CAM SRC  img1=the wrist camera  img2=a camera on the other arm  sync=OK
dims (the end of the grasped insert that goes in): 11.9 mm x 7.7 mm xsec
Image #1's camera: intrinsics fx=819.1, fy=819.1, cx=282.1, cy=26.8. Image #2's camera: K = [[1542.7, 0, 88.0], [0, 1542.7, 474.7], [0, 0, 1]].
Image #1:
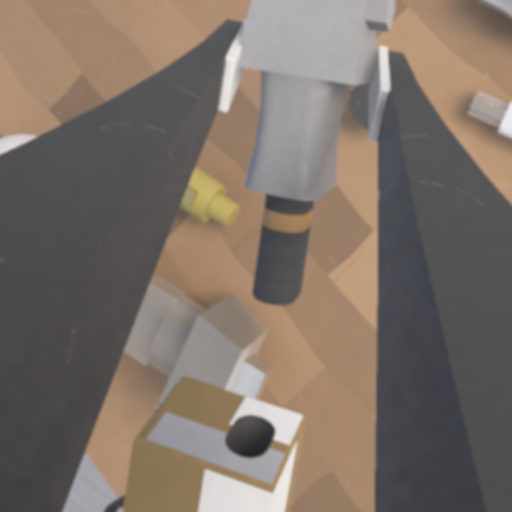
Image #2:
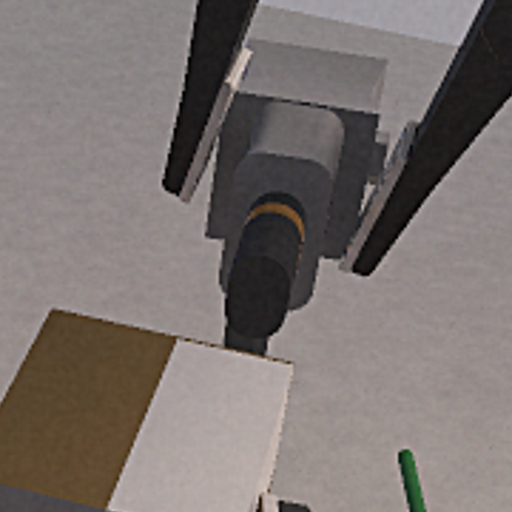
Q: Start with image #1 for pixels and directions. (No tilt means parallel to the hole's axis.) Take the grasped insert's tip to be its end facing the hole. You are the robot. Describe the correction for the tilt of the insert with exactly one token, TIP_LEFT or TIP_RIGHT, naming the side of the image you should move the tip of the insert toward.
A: TIP_LEFT

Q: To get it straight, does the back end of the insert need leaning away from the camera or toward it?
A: Toward the camera

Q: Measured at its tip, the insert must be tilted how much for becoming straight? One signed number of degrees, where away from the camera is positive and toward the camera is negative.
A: +9°

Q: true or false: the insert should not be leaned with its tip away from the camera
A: false

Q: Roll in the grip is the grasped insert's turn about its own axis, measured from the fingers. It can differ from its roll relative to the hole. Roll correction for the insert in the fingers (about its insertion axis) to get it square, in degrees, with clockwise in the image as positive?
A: -14°

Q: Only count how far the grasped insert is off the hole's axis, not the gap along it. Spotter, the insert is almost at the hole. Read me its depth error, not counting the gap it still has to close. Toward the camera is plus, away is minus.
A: -2 mm

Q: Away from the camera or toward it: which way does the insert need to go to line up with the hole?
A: toward

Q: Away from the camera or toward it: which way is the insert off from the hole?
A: away
